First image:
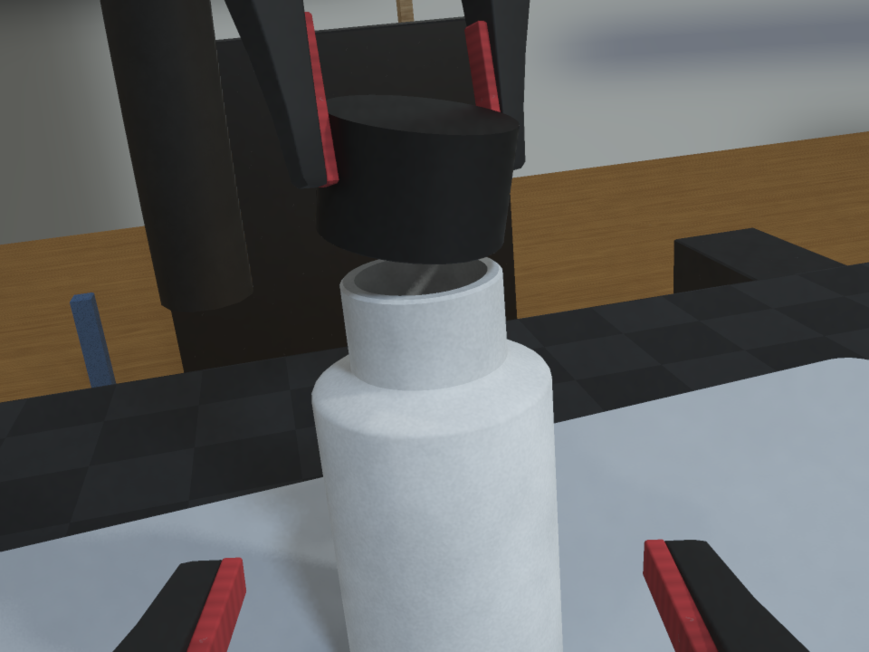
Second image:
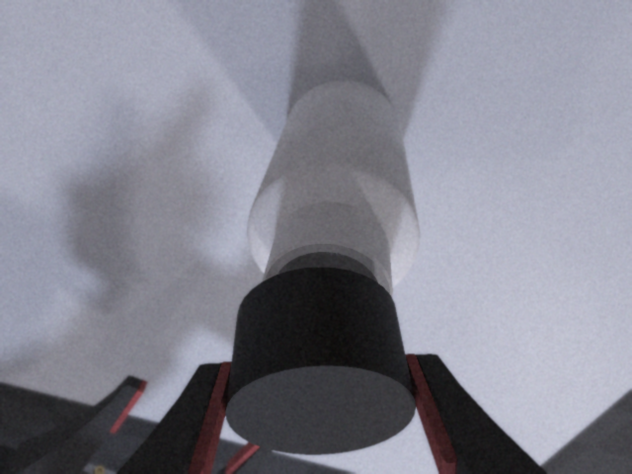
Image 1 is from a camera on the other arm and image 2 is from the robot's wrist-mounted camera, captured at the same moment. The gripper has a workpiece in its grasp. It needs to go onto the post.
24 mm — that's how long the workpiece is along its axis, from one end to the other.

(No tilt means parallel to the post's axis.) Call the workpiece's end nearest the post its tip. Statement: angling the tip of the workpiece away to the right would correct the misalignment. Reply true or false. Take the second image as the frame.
true
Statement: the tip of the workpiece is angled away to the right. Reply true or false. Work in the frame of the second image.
false
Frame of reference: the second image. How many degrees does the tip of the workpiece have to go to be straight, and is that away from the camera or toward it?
8°, away from the camera
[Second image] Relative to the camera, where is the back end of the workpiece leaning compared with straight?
Away from the camera
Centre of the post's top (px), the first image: (420, 273)
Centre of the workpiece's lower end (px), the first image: (409, 231)
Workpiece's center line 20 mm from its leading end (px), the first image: (418, 135)
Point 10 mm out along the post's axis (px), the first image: (416, 227)
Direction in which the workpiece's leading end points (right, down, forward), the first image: [-0.10, 0.91, 0.40]
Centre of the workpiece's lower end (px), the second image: (317, 320)
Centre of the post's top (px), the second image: (326, 295)
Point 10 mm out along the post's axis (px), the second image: (323, 322)
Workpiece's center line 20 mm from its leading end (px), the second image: (320, 396)
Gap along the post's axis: 9 mm
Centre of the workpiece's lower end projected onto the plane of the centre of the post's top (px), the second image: (320, 294)
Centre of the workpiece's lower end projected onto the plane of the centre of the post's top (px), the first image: (414, 275)
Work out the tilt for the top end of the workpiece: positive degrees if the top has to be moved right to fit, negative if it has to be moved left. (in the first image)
-10°
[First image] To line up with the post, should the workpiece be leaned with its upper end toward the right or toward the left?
Its upper end should be leaned toward the left.
